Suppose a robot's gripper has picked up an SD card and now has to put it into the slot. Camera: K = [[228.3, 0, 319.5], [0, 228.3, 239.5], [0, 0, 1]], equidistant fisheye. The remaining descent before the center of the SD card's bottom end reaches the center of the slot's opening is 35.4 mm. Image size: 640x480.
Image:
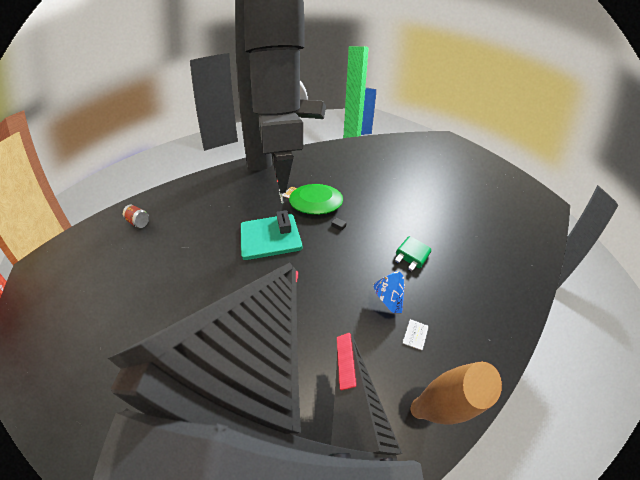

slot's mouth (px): (283, 218)
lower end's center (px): (281, 198)
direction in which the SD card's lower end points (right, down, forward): [-0.01, 0.75, 0.66]
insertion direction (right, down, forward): [-0.02, 0.73, 0.68]
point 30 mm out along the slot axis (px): (281, 201)
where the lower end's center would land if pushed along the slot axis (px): (283, 218)
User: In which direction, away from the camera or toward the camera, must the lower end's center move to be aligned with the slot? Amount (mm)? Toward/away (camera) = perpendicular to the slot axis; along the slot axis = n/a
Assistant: Hard to tell from this view: somewhere between 3 mm toward and 8 mm away. I'd look again from closer, or from another side.
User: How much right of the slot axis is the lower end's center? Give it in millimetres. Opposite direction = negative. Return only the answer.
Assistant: 0
